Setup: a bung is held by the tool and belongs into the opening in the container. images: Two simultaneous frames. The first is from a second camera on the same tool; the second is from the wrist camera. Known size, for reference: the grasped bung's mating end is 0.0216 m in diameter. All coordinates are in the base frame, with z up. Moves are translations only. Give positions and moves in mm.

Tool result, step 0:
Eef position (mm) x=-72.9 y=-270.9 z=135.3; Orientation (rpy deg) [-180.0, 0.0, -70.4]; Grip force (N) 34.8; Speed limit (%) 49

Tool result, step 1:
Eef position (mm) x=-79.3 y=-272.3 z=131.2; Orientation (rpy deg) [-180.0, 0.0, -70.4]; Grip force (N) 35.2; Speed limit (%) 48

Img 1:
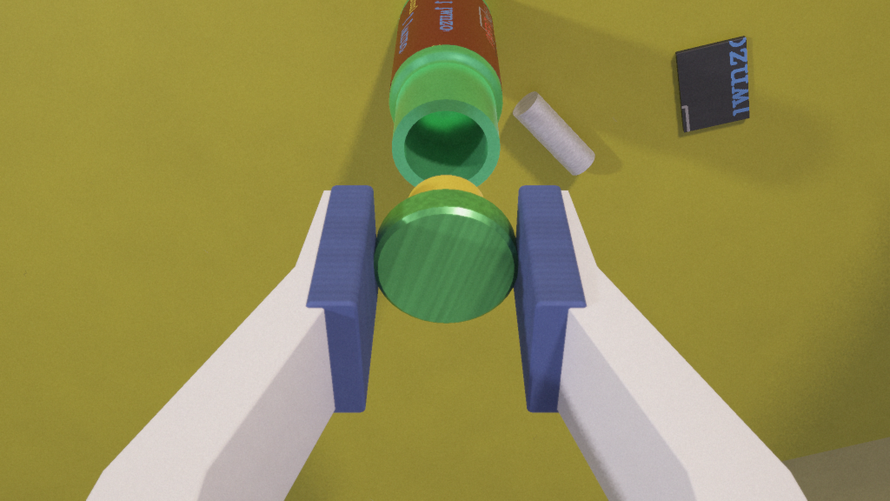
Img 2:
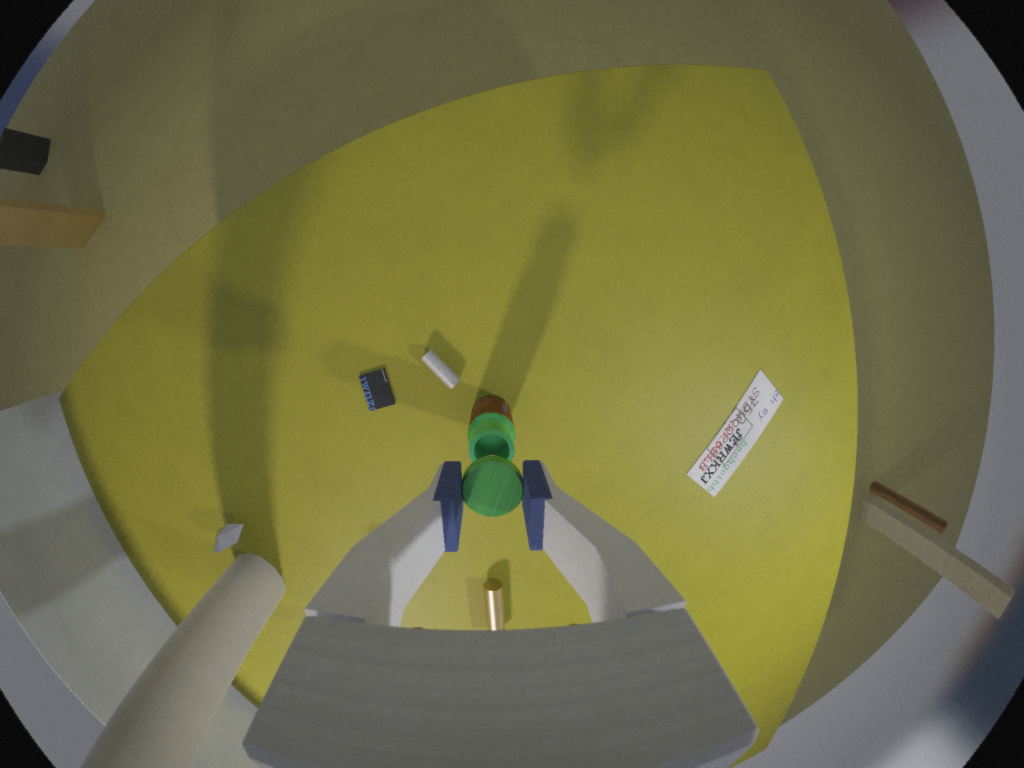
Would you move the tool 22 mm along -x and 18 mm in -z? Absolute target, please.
x=-101.3 y=-272.3 z=113.2
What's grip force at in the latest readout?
35.2 N
